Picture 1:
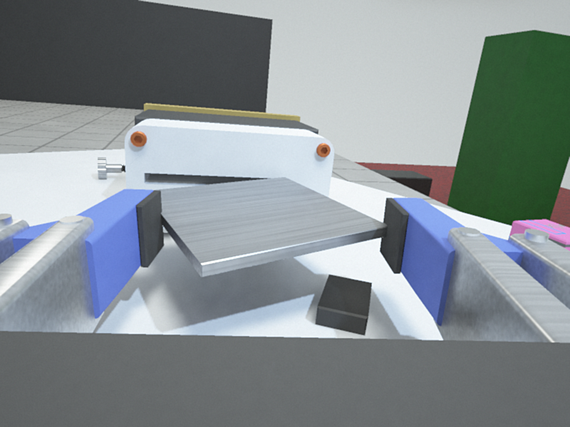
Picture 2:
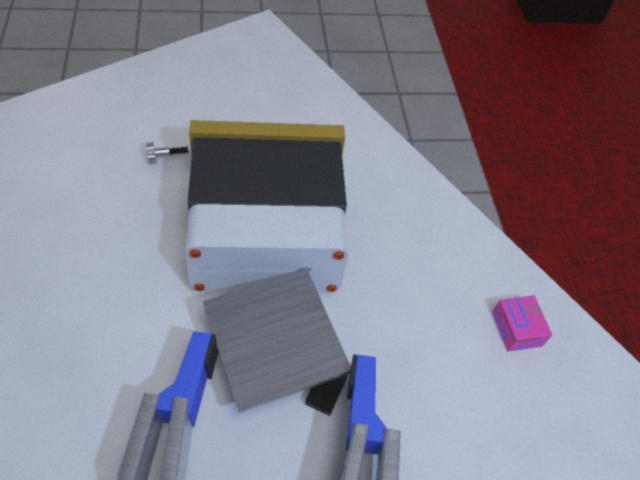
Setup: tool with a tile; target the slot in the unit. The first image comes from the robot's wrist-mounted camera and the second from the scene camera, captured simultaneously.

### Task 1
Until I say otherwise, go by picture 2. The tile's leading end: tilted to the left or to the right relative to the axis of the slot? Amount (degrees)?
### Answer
19° left
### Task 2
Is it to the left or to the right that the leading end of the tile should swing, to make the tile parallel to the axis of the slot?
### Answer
Right
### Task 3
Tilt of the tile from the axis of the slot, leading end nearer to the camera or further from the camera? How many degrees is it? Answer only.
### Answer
0°
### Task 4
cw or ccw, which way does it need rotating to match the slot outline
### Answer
cw
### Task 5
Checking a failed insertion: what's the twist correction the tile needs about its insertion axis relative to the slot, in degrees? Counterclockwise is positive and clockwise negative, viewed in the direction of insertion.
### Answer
-3°
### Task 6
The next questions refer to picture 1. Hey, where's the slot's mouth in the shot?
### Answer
(219, 181)
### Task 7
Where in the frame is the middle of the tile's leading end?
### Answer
(220, 187)
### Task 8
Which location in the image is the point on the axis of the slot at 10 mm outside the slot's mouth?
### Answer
(220, 187)
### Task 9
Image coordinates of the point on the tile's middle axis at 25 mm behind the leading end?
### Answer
(246, 205)
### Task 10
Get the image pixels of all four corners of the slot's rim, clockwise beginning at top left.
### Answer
(144, 172), (289, 179), (288, 189), (144, 184)
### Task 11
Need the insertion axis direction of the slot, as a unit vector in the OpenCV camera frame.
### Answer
[-0.20, -0.32, 0.93]
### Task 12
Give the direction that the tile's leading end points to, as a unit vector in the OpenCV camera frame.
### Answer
[-0.51, -0.31, 0.80]
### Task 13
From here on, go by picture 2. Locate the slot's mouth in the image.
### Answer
(256, 269)
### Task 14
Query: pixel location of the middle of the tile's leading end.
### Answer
(255, 286)
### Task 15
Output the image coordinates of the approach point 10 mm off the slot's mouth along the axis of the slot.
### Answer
(255, 284)
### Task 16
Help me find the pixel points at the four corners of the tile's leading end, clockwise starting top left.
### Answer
(202, 301), (307, 268), (306, 271), (202, 304)
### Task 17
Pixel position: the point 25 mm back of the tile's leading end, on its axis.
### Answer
(270, 324)
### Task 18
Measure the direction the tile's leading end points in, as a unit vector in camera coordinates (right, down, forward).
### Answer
[-0.37, -0.78, 0.51]
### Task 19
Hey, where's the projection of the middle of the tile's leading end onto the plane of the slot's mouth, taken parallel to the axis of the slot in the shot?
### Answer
(256, 269)
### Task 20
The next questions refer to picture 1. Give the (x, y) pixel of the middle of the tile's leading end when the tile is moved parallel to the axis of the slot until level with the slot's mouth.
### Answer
(219, 181)
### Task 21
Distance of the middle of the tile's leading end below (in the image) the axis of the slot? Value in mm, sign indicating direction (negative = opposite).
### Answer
-0.2
